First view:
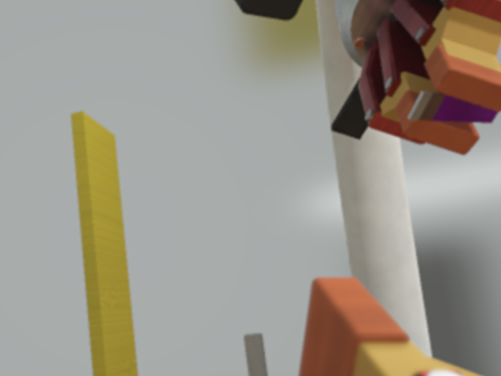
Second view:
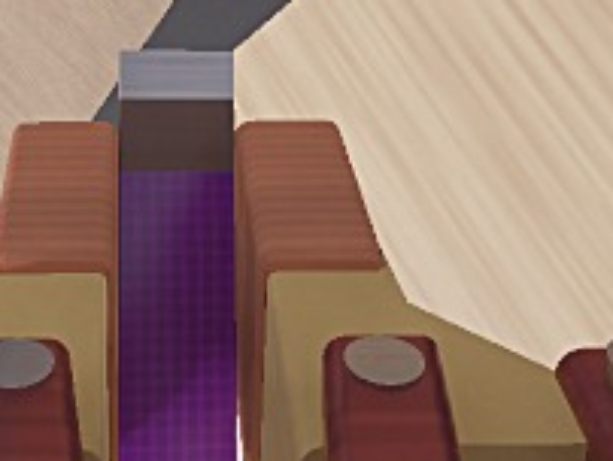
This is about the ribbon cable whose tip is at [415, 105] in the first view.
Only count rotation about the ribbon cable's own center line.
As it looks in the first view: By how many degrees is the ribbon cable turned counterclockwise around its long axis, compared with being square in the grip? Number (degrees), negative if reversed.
9
